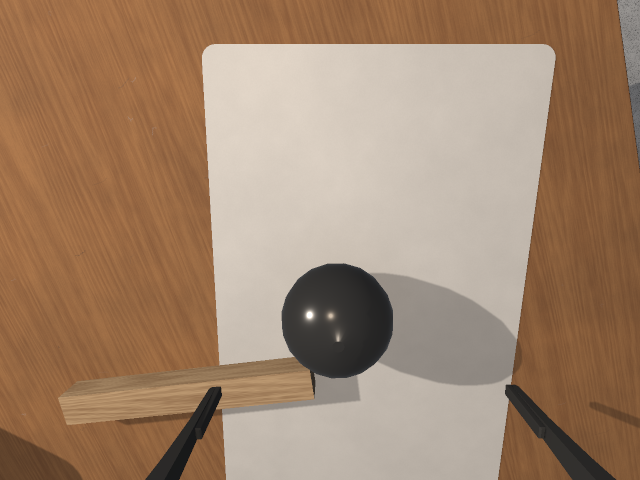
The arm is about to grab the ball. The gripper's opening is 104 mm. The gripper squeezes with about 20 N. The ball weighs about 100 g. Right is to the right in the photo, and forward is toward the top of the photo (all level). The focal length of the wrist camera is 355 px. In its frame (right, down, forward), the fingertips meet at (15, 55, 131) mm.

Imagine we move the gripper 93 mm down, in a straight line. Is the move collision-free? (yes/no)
yes

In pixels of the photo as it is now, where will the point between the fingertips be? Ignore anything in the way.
(348, 296)
